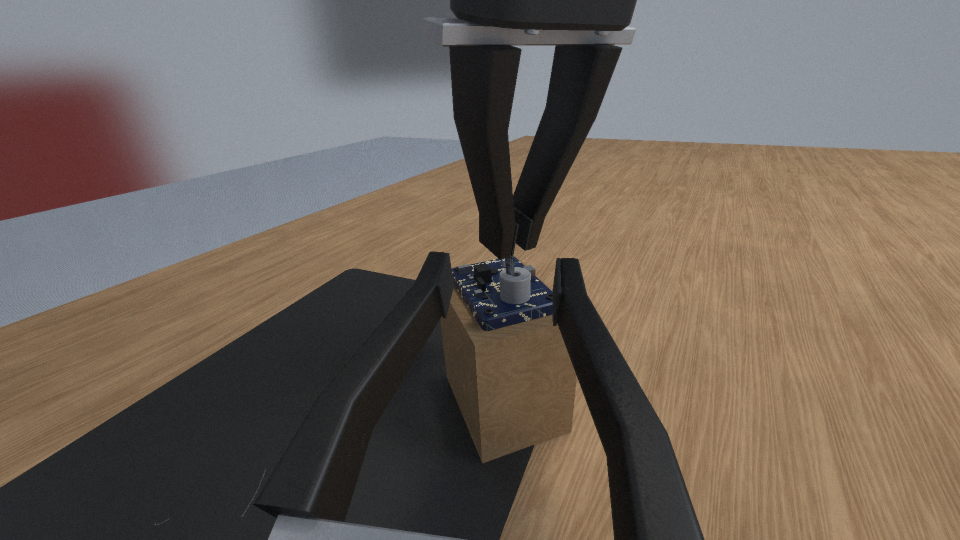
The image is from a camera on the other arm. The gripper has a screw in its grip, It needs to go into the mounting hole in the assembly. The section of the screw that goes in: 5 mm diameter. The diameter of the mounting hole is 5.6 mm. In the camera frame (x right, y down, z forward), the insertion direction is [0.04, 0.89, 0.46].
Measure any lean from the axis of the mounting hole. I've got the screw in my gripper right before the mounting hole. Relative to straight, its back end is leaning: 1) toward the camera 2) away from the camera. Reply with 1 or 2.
1

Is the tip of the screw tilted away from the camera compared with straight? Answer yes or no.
yes

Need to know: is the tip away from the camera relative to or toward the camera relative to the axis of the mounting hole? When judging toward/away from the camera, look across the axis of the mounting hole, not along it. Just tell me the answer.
Toward

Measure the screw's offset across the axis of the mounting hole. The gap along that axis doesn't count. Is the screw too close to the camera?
Yes.

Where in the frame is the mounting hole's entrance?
(515, 273)

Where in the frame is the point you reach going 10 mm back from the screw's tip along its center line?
(509, 258)

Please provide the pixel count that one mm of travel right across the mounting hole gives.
1.8

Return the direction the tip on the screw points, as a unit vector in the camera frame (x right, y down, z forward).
[0.11, 0.73, 0.68]

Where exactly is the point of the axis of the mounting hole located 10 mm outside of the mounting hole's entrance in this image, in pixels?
(515, 258)

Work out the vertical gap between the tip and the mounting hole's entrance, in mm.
4 mm

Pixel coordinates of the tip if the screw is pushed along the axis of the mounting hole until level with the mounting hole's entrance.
(510, 277)
